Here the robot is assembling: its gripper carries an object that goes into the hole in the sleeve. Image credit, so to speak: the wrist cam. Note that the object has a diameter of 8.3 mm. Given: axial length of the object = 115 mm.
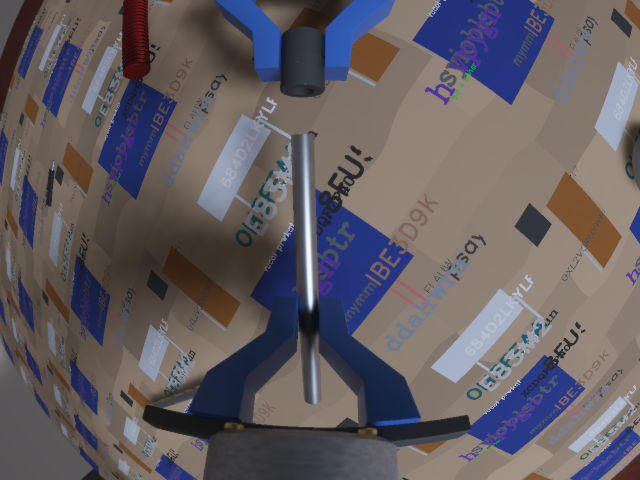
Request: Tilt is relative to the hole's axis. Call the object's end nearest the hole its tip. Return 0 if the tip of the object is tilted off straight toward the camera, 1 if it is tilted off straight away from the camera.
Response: 0
